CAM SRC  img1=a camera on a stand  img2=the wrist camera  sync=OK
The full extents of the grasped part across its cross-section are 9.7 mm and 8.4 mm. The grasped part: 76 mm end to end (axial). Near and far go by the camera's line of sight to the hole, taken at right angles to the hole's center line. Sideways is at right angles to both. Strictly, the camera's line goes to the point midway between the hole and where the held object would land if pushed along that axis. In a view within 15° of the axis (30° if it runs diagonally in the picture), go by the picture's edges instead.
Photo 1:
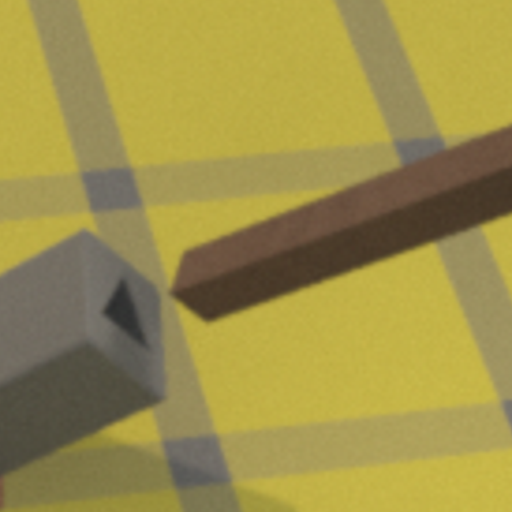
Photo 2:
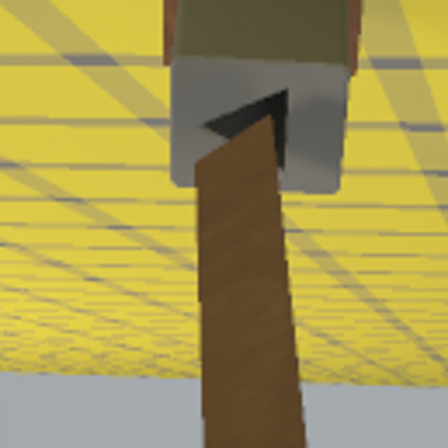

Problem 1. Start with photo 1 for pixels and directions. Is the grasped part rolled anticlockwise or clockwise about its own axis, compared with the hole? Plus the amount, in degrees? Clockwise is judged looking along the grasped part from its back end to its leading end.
anticlockwise, 8°
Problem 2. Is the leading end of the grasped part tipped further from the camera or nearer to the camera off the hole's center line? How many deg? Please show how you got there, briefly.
Leading end at [182, 291]
30 mm back along its center line: [410, 206]
If it were straight, that would be at [399, 181]
The difference has a component of 0.7 px further from the camera
At about 2.67 px/mm, that's 0.7 / 2.67 = 0.3 mm
Its back end leans asin(0.3 / 30) = 1° that way, so its leading end points nearer to the camera
Final answer: nearer, 1°
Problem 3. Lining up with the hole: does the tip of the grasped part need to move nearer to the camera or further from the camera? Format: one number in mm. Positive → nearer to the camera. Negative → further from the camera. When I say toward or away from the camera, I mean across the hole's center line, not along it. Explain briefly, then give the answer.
Photo 1: leading end at [182, 291], hole at [126, 313]
Photo 2: leading end at [248, 154], hole at [258, 129]
Let g be the gap along the axis, d the offset away from photo 1's camera, and s the offset downward in photo 1
s ≈ 0.6 mm
In photo 1 it looks 7.4 mm out along the axis: 0.9 g + 0.43 d = 7.4
In photo 2 it looks 2.6 mm out along the axis: 0.56 g - 0.6 d - 0.57 s = 2.6
Solving: g = 7.3 mm, d = 1.9 mm
Final answer: 1.9
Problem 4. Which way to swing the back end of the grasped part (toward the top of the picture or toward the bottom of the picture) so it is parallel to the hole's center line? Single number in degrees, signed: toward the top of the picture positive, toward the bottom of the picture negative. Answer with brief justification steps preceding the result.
Leading end at [182, 291]
30 mm back along its center line: [410, 206]
If it were straight, that would be at [399, 181]
The difference has a component of 26.4 px toward the bottom of the picture
At about 8.58 px/mm, that's 26.4 / 8.58 = 3.1 mm
Its back end leans asin(3.1 / 30) = 6° that way, so its leading end points toward the top of the picture
Final answer: 6
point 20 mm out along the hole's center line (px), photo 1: [262, 244]
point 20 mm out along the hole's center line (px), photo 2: [252, 245]
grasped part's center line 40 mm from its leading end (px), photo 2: [268, 400]
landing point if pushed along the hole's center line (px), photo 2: [250, 114]
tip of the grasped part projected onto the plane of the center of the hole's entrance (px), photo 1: [135, 315]
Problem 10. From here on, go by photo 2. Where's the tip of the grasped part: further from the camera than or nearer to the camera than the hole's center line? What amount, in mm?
nearer, 1.9 mm
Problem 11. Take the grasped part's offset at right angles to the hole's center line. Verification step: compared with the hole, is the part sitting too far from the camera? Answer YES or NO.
NO
